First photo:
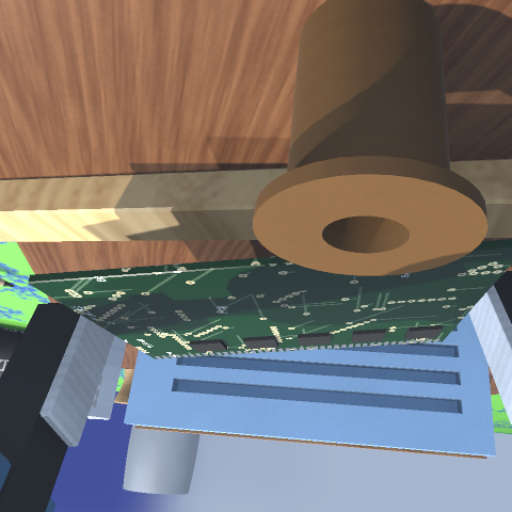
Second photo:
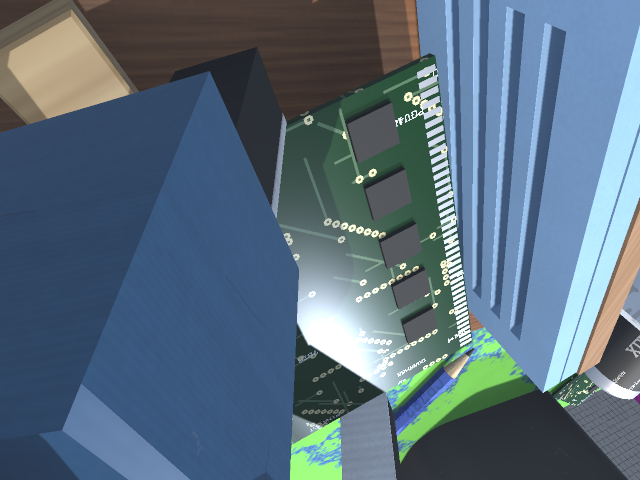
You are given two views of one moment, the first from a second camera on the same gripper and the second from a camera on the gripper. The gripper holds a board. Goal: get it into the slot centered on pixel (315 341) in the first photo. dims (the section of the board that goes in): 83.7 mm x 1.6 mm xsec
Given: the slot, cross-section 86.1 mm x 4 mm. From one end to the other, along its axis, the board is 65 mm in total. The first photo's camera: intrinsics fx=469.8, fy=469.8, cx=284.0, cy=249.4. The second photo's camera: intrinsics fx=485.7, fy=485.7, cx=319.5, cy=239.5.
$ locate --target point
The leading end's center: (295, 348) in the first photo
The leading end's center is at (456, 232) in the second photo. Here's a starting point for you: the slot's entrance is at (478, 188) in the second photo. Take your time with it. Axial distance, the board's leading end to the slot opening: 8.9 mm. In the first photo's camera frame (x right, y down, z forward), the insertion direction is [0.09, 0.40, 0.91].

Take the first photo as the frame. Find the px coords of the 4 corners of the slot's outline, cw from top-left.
(182, 327), (458, 344), (459, 357), (180, 339)

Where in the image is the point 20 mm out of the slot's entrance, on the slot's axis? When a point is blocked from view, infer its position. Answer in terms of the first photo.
(312, 325)

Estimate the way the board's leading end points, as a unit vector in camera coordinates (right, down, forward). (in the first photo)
[0.09, 0.41, 0.91]

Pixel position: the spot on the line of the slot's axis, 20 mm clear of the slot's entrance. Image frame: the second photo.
(402, 228)

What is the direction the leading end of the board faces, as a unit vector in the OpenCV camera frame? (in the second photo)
[0.88, -0.45, 0.12]

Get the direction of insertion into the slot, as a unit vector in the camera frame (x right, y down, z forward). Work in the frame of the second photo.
[0.88, -0.46, 0.13]

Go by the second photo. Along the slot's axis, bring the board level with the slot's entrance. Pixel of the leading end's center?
(489, 214)

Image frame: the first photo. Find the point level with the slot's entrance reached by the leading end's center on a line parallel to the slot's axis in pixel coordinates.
(297, 354)

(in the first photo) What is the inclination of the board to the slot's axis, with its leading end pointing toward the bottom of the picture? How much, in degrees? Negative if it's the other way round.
+1

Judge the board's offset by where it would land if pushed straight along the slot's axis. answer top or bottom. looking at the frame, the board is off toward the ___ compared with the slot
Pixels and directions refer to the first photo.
bottom

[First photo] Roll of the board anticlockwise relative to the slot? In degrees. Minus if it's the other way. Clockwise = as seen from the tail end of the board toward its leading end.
+7

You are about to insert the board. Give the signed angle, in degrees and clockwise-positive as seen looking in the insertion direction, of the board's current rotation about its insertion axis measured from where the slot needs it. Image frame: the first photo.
-7°
